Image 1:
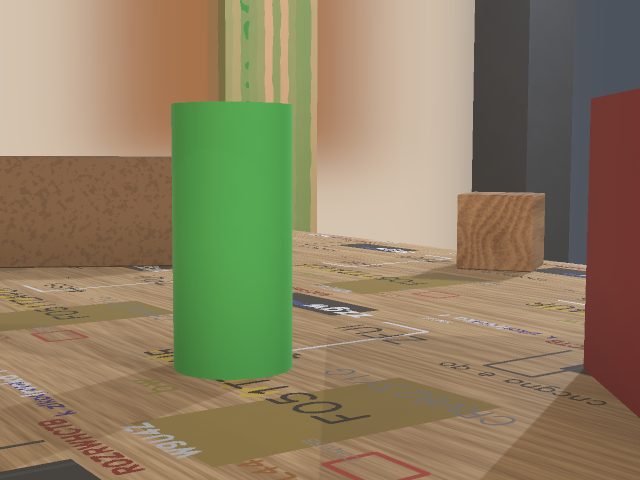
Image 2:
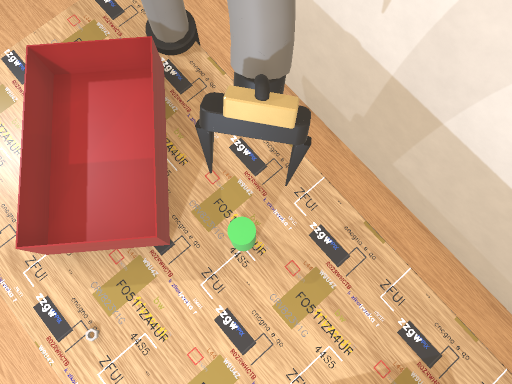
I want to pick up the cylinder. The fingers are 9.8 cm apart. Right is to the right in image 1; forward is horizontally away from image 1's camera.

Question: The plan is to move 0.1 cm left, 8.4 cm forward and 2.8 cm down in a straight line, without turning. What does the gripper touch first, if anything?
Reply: Nothing
